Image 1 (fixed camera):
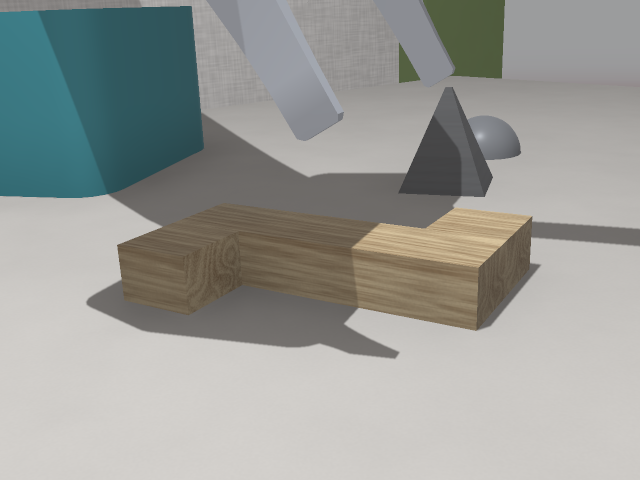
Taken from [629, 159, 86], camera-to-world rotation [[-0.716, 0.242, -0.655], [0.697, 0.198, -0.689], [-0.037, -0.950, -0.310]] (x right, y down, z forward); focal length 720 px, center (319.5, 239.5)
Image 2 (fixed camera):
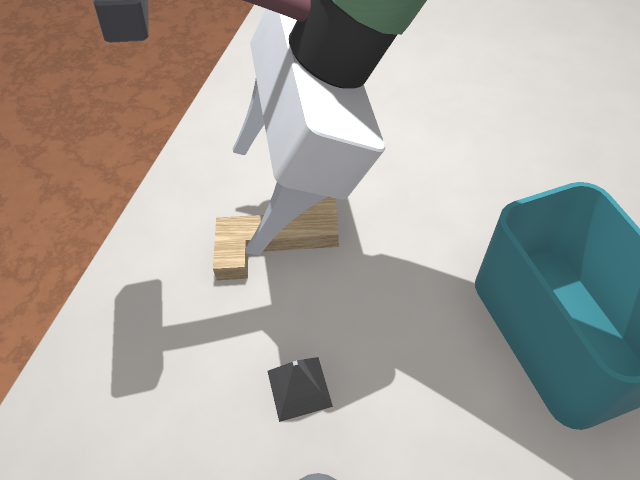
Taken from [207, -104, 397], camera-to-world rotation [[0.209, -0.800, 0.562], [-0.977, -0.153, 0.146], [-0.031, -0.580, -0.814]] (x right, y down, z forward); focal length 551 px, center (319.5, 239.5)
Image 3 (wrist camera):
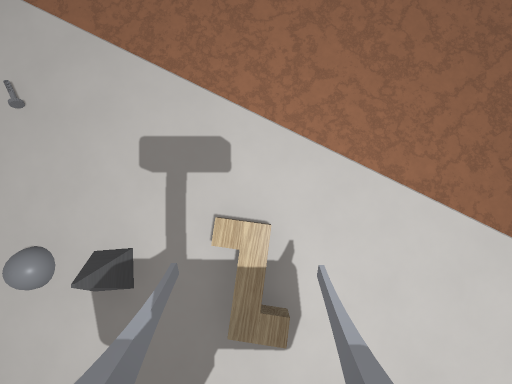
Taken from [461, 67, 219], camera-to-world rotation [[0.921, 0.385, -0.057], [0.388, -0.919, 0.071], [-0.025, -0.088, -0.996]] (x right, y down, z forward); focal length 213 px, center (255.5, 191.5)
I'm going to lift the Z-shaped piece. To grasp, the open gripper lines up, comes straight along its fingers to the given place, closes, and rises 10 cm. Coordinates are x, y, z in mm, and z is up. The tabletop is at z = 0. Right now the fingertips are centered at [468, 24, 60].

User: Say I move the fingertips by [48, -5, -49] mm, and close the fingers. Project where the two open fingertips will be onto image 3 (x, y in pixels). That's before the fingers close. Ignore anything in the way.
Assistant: [241, 279] and [350, 281]

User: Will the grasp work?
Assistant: No.

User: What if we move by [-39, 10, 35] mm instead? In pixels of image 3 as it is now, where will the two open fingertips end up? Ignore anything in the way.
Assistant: [101, 241] and [276, 243]

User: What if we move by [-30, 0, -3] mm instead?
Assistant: [144, 250] and [279, 252]

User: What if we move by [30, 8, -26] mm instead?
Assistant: [226, 265] and [347, 266]

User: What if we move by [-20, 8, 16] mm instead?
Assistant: [146, 250] and [299, 252]

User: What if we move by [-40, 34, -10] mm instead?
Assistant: [155, 204] and [282, 205]

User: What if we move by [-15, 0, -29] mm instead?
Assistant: [175, 252] and [292, 253]

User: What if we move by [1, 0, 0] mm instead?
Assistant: [179, 268] and [319, 270]
